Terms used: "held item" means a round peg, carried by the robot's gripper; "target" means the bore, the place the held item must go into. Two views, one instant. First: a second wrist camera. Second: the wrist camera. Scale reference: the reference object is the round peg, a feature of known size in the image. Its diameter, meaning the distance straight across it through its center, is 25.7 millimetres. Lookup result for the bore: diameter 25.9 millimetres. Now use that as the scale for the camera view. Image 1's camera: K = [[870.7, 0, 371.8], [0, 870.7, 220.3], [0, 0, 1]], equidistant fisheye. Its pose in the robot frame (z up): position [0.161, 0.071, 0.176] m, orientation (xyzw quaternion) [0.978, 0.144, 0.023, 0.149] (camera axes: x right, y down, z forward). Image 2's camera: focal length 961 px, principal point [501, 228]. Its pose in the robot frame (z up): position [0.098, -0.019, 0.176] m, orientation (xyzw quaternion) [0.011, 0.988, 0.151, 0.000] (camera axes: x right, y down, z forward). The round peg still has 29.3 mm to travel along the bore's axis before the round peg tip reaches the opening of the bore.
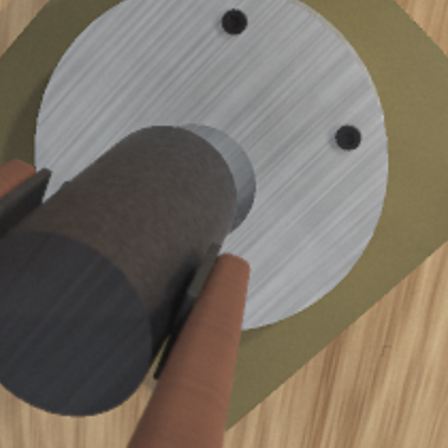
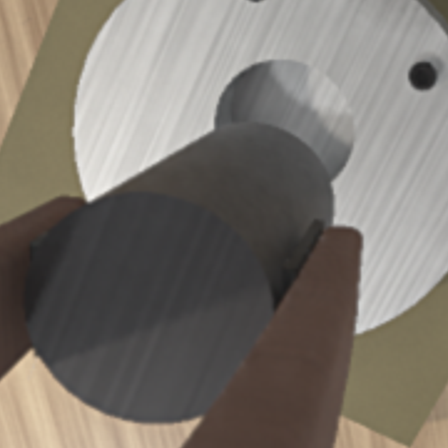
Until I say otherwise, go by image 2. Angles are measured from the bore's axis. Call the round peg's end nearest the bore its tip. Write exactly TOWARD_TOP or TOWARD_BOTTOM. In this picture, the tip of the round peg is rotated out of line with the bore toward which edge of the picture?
TOWARD_BOTTOM

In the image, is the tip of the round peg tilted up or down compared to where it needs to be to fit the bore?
down

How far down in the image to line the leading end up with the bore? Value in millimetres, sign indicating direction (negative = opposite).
-5.7

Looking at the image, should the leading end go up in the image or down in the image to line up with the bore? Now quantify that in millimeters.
Up, 5.7 mm

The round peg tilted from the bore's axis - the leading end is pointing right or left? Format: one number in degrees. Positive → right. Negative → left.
-2.4
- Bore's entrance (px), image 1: [195, 184]
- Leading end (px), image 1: [166, 195]
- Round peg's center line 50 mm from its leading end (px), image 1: [60, 320]
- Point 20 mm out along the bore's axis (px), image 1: [175, 211]
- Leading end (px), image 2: [252, 203]
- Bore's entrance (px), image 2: [284, 129]
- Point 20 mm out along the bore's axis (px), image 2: [258, 154]
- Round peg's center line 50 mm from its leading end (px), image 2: [156, 305]
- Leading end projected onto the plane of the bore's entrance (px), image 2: [291, 160]
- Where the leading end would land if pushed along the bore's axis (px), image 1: [197, 157]

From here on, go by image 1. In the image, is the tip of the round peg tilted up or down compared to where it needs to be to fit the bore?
up
